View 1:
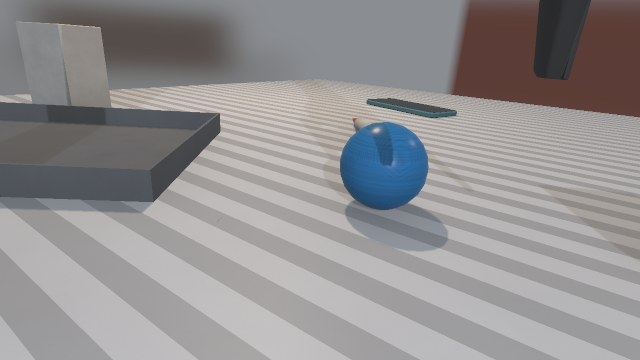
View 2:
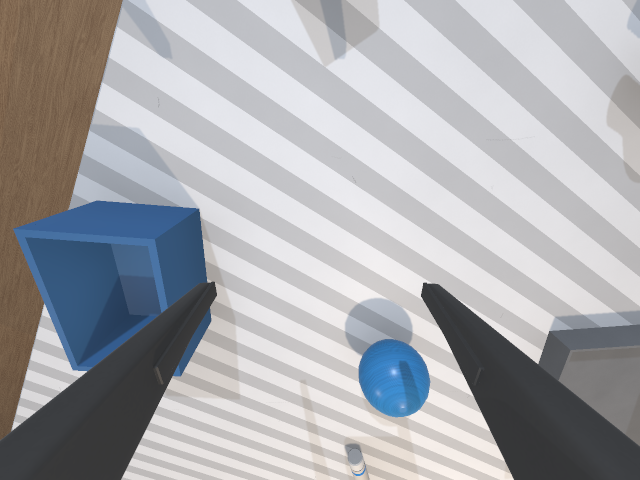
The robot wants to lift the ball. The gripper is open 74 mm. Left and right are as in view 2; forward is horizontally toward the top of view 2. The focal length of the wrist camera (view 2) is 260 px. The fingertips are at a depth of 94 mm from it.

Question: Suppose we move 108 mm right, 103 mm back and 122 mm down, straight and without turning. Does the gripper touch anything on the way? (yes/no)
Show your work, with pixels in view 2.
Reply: Path of the gripper's tip: (319, 288) to (433, 305)
Height above the table: 87 mm to -36 mm
After 138 mm, a finger hits the table at (468, 300).
Answer: yes

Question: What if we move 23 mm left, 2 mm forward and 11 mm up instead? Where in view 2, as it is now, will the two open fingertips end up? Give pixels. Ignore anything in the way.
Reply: (129, 302) and (361, 303)

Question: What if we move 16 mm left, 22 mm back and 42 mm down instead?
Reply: (221, 277) and (358, 278)

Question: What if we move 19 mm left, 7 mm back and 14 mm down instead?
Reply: (185, 282) and (362, 282)

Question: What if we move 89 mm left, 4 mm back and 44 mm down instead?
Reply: (77, 246) and (219, 247)

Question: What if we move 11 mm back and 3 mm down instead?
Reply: (222, 307) and (414, 308)

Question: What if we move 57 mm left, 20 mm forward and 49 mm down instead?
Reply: (131, 199) and (279, 200)

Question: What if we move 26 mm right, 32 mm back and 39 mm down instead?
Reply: (299, 296) and (435, 297)

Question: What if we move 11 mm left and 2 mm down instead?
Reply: (186, 285) and (388, 286)
